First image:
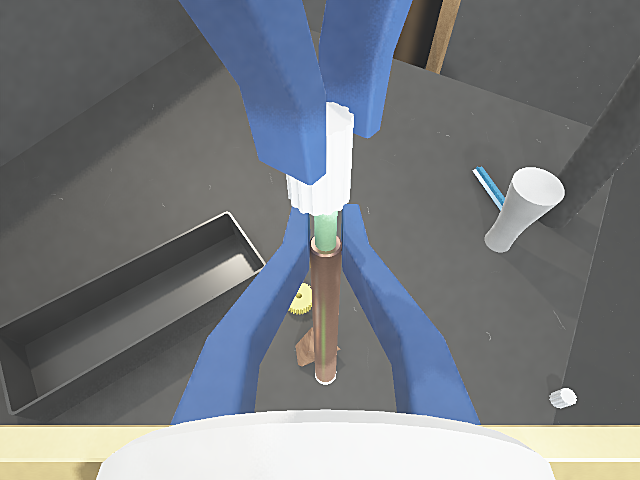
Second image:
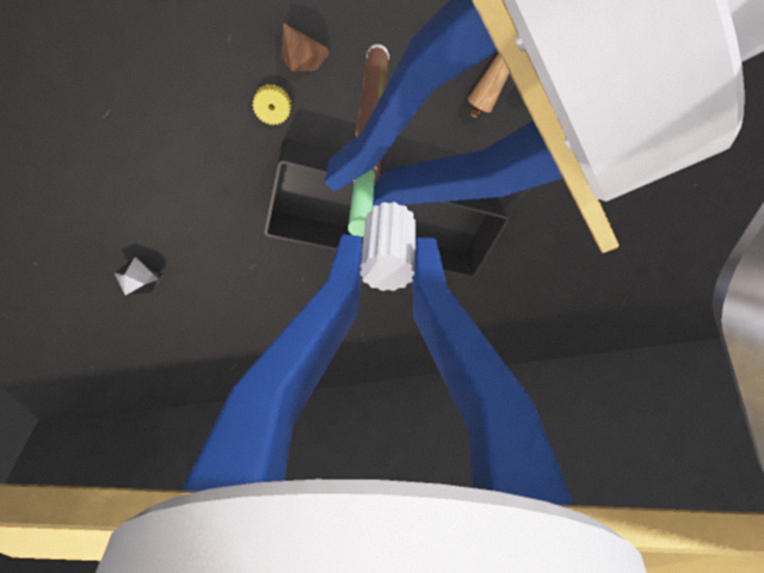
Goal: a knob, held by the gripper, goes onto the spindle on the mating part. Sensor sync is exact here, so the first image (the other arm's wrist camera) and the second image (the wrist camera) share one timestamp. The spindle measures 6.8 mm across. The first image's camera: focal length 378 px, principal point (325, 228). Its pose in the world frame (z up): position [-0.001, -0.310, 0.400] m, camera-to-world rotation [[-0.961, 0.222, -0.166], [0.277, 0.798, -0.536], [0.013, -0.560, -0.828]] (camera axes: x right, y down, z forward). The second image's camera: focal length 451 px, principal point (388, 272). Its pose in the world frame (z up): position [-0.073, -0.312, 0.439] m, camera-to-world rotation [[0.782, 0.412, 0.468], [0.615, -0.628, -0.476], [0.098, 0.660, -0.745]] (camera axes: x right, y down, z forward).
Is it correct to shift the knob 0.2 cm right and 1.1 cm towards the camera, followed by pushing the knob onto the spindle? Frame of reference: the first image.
No. That move goes the wrong way. Move the knob 0.2 cm right and 1.1 cm away from the camera. Then guide it straight on.
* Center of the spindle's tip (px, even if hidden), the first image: (325, 174)
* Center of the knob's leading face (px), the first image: (319, 195)
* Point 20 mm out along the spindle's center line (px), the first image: (325, 103)
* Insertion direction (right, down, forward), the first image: [0.00, 0.69, 0.73]
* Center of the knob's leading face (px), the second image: (390, 221)
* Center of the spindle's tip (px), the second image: (359, 228)
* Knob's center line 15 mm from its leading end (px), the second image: (387, 258)
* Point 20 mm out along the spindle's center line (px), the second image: (354, 276)
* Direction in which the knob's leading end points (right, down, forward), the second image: [0.04, -0.75, 0.66]
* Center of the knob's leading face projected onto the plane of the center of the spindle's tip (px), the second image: (390, 216)
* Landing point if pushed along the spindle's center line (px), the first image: (319, 201)
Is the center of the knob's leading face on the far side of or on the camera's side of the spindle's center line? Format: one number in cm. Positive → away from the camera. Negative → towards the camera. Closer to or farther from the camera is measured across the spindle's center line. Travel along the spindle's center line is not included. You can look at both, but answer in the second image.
-0.6
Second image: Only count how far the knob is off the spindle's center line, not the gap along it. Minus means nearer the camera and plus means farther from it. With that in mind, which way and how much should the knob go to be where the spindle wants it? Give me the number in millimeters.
+6 mm
